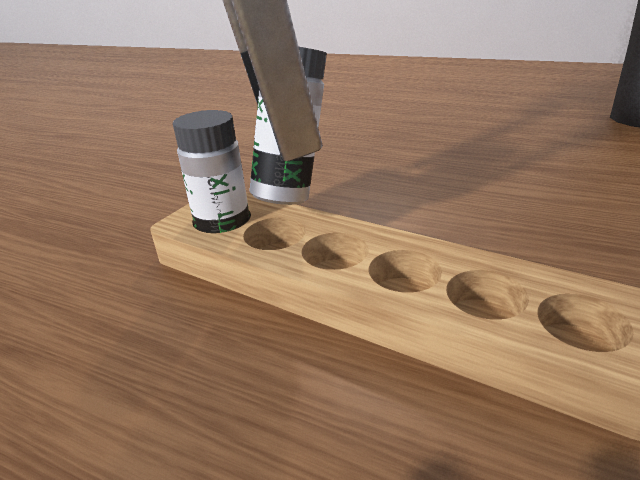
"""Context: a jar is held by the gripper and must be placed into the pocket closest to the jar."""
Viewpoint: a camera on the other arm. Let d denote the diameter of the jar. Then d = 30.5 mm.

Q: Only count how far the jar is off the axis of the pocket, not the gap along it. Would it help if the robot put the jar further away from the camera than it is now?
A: No
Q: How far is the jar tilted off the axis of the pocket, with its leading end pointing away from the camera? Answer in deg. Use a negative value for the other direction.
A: -13
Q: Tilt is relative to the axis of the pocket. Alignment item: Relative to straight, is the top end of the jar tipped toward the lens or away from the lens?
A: The top end is tipped 13° away from the lens.
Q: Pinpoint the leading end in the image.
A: (278, 197)
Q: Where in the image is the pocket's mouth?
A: (274, 232)
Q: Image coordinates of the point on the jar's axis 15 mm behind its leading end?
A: (282, 168)
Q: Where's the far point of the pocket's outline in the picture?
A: (272, 217)
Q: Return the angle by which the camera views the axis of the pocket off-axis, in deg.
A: 59°
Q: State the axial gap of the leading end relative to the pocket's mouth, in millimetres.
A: 15 mm
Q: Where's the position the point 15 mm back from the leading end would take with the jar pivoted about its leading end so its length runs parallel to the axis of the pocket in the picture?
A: (275, 170)
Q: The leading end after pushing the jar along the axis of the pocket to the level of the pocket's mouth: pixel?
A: (281, 223)
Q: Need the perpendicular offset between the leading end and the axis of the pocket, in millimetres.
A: 10 mm
